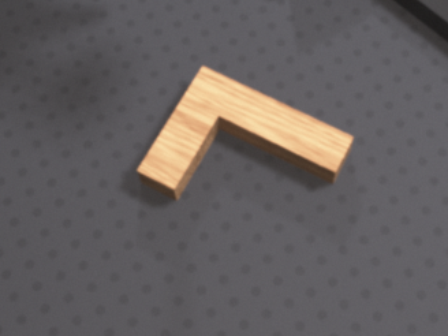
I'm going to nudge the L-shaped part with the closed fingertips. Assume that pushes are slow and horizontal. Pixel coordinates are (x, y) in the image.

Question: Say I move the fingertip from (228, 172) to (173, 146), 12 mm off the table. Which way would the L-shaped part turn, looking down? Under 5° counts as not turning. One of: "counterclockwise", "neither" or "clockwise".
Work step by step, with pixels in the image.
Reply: In the image, it goes mostly left.
The center of mass is at (237, 132).
The push's line passes below the center of mass.
Pushing left, below the center of mass, turns it clockwise.
Answer: clockwise
